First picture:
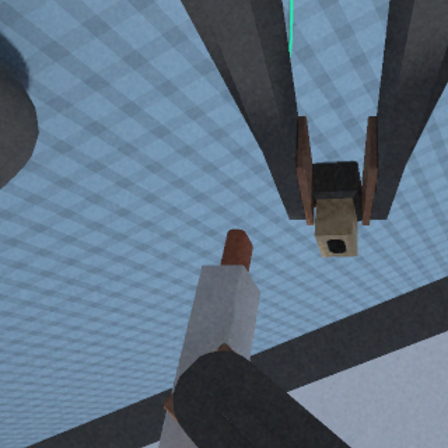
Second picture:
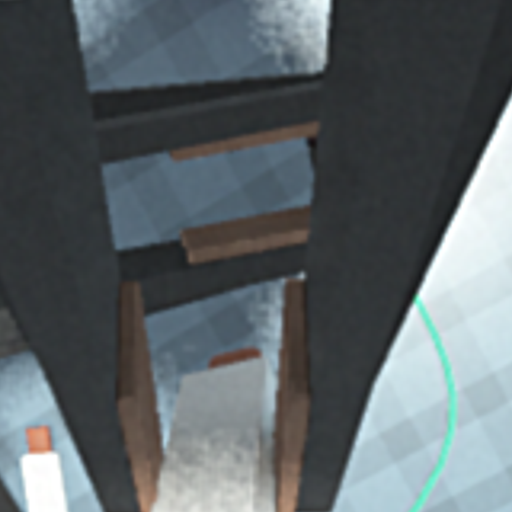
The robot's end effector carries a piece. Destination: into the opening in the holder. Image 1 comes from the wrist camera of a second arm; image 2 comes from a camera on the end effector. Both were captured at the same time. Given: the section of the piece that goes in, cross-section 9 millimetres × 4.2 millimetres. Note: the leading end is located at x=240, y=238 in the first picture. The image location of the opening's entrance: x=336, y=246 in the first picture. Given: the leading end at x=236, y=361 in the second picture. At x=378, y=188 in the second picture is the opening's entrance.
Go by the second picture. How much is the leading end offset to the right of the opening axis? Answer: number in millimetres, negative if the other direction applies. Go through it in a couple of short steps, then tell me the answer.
Leading end at x=236, y=361, opening at x=378, y=188
Gap along the axis ≈ 10.1 mm
Pushed straight in, it lands at x=235, y=337
Its miss has a component of 170.8 px to the left
Scale that way ≈ 6.13 px/mm
Offset = 170.8 / 6.13 = 27.9 mm
Answer: -27.9

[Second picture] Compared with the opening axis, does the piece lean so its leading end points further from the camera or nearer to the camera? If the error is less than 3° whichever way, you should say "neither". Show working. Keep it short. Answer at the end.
Leading end at x=236, y=361
30 mm back along its center line: x=222, y=459
If it were straight, that would be at x=240, y=449
The difference has a component of 6.1 px further from the camera
At about 6.35 px/mm, that's 6.1 / 6.35 = 1.0 mm
Its back end leans asin(1.0 / 30) = 2° that way, so its leading end points nearer to the camera
Answer: neither

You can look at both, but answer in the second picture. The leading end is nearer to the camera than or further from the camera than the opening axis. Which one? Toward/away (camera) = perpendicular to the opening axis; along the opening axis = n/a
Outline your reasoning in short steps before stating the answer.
The second picture: leading end at x=236, y=361, opening at x=378, y=188
The first picture: leading end at x=240, y=238, opening at x=336, y=246
Let g be the gap along the axis, d the offset away from the second picture's camera, and s the offset to the right in the second picture
s ≈ -27.9 mm
In the second picture it looks 14.1 mm out along the axis: 0.3 g + 0.92 d + 0.24 s = 14.1
In the first picture it looks -1.2 mm out along the axis: 0.91 g + 0.04 d + 0.4 s = -1.2
Solving: g = 10.1 mm, d = 19.3 mm
Answer: further

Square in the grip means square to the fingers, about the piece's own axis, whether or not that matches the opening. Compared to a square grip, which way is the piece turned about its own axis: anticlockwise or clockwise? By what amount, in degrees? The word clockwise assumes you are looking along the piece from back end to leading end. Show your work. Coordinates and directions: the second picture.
Across its leading end, its midline runs from x=211, y=367 to x=262, y=355
Square in the fingers, that would run from x=210, y=361 to x=263, y=362
So it's rolled about 16° anticlockwise
Answer: anticlockwise, 16°

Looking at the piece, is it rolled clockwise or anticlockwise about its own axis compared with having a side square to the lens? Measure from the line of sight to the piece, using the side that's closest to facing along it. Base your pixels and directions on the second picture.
anticlockwise

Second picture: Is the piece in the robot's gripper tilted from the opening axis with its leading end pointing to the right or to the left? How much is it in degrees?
right, 6°

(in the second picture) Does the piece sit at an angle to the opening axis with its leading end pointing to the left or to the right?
right
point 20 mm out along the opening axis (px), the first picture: x=335, y=315
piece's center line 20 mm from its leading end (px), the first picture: x=224, y=322
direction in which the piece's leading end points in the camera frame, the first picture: [0.07, -0.83, 0.55]
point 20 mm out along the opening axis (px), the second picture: x=396, y=226
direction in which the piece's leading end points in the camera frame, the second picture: [0.08, -0.54, 0.84]
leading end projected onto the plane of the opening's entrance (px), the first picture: x=245, y=200

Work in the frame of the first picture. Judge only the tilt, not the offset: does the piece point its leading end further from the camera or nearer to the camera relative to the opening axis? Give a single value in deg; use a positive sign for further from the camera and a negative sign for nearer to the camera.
+5

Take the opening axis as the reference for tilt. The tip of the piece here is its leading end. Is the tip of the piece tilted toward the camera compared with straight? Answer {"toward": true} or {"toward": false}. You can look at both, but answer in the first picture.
{"toward": false}
